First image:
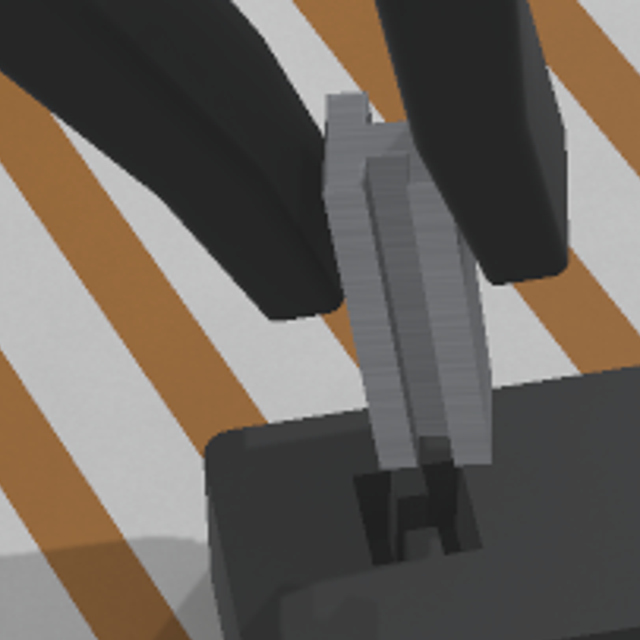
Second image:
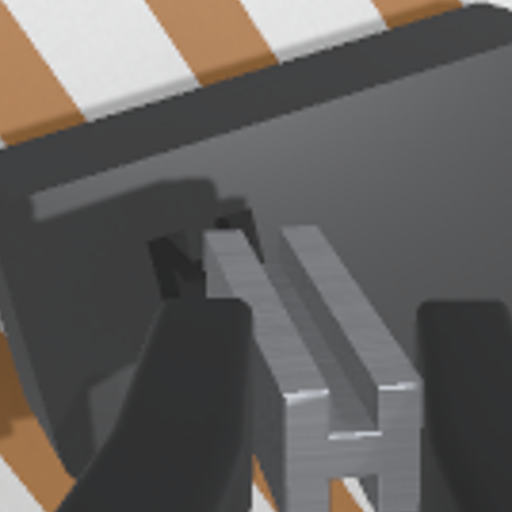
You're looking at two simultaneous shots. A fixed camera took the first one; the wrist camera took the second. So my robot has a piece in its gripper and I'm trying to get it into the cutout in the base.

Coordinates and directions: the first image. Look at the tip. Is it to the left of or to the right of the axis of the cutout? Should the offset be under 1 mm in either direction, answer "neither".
Right
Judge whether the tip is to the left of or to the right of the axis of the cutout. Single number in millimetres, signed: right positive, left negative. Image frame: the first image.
1.4
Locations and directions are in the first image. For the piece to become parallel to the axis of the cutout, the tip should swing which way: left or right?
Left
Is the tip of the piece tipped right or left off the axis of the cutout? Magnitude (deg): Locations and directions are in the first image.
Right, 7 deg
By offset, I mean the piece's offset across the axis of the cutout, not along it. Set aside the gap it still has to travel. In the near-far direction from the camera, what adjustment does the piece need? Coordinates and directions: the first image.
Move it nearer the camera.
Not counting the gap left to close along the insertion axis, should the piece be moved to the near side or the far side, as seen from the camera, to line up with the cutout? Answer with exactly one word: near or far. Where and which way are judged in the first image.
near
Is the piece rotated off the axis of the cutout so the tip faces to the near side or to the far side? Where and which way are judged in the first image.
Far side
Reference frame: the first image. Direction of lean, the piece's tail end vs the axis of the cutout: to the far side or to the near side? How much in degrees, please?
Near side, 2 deg
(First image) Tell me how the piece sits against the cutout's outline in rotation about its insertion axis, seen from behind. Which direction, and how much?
Clockwise, 13 degrees
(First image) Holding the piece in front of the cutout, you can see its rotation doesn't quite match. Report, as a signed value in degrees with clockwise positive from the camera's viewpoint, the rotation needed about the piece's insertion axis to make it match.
-13 degrees
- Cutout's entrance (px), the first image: (417, 512)
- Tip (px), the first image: (436, 421)
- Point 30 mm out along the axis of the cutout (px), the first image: (425, 322)
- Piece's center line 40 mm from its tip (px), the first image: (389, 152)
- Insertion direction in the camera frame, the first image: [0.03, 0.49, 0.87]
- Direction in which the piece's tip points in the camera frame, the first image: [0.16, 0.47, 0.87]
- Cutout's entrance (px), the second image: (212, 275)
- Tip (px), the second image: (261, 281)
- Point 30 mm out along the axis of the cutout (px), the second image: (306, 366)
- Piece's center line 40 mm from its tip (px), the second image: (348, 445)
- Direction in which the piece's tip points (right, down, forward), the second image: [-0.18, -0.33, 0.93]
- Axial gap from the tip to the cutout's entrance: 11.8 mm
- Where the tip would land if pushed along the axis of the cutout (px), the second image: (226, 250)
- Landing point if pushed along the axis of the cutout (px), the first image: (432, 492)
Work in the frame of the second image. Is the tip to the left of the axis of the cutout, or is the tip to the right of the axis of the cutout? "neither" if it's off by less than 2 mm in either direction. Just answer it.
neither
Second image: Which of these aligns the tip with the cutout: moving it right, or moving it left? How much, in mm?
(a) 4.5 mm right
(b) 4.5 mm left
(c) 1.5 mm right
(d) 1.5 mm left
d
